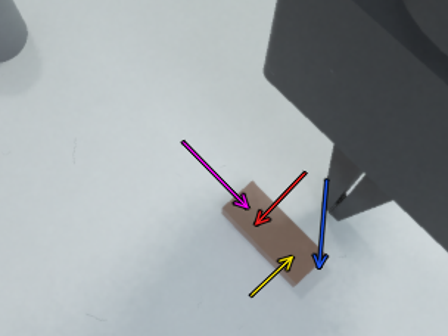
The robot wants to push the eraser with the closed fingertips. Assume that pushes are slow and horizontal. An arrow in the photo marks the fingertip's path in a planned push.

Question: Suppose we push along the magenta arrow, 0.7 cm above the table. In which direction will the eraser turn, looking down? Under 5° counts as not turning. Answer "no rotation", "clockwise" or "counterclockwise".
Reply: no rotation
